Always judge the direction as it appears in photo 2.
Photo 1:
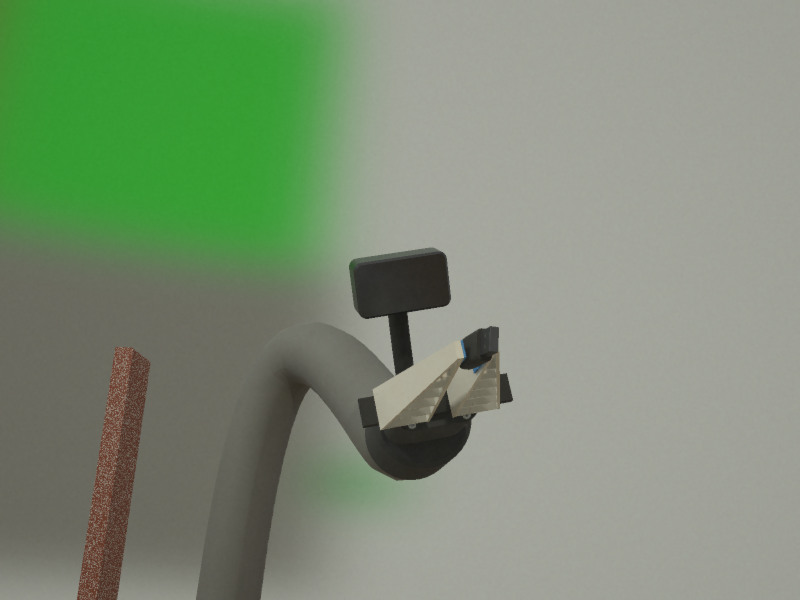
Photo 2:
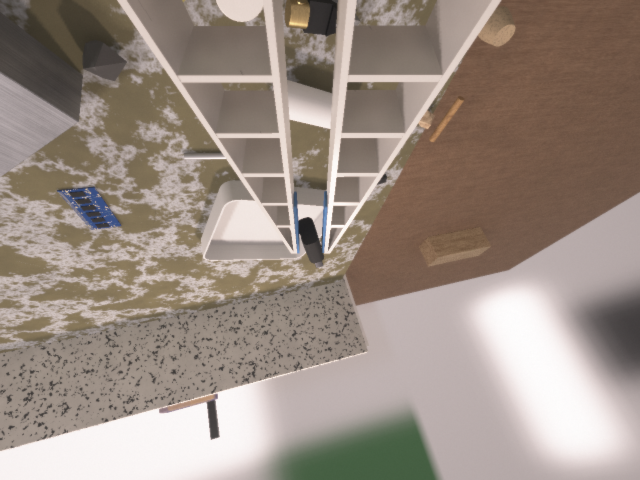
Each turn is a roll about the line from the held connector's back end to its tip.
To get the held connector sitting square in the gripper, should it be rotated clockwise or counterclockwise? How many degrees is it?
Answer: 15° clockwise
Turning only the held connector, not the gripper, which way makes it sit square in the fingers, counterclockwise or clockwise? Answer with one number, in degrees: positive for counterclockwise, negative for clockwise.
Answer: -15
